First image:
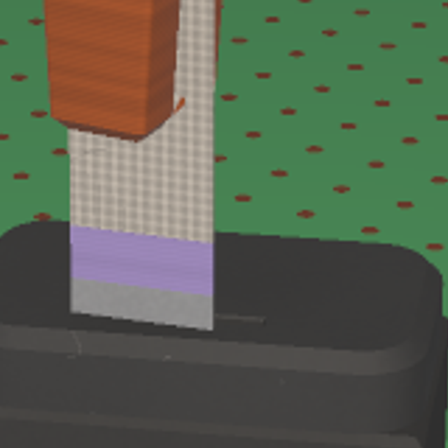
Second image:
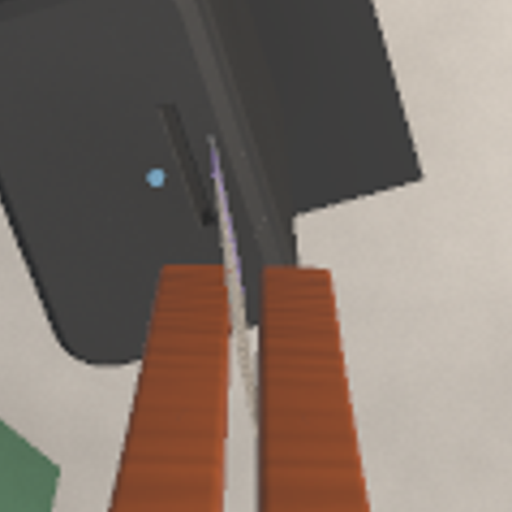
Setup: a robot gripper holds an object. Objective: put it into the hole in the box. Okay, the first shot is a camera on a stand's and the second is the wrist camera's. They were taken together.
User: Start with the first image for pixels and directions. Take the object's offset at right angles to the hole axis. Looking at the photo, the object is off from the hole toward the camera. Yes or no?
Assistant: Yes
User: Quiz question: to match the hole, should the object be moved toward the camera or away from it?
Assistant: Away from it
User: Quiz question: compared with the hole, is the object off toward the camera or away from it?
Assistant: Toward it
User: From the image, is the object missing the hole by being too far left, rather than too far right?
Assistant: Yes
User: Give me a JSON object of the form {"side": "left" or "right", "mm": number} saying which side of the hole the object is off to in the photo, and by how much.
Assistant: {"side": "left", "mm": 4.4}
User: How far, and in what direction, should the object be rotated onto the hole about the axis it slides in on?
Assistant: 6.5 degrees counterclockwise
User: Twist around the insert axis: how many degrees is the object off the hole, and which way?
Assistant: 6.5°, clockwise
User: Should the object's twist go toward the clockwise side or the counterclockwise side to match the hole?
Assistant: counterclockwise
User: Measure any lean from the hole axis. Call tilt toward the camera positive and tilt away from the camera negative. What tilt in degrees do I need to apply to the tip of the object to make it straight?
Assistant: +3.9°
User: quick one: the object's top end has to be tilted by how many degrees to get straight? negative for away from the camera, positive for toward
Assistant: -3.9°
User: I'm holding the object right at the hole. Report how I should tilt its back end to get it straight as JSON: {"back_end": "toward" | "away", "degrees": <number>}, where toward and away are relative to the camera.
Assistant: {"back_end": "away", "degrees": 3.9}
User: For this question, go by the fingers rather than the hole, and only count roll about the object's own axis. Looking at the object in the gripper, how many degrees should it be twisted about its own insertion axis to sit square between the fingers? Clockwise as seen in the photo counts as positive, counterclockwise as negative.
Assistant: 11.9°
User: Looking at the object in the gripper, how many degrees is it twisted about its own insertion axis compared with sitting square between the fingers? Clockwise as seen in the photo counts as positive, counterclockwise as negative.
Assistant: -11.9°
